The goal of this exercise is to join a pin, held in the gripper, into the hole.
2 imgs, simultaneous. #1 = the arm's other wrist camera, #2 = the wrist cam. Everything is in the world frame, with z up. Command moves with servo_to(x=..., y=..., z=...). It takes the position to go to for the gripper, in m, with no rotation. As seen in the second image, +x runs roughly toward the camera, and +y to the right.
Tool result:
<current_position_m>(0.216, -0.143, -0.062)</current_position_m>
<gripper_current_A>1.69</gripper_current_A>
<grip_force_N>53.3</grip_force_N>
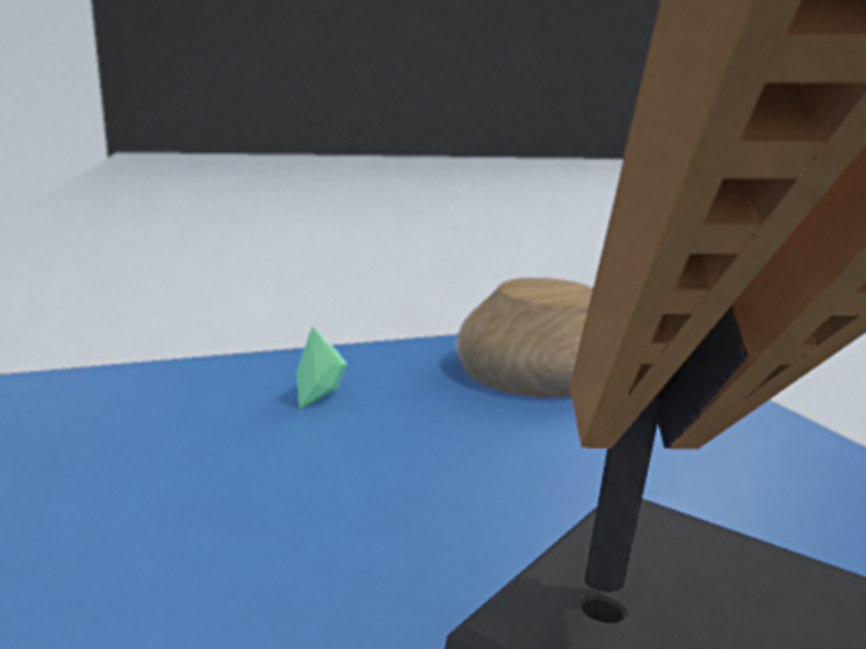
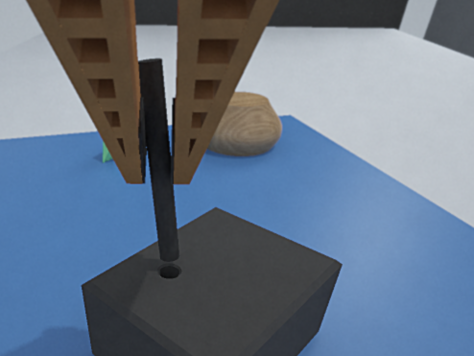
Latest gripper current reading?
1.69 A

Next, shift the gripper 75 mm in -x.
servo_to(x=0.141, y=-0.143, z=-0.062)

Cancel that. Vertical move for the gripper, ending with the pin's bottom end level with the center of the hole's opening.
servo_to(x=0.216, y=-0.143, z=-0.066)
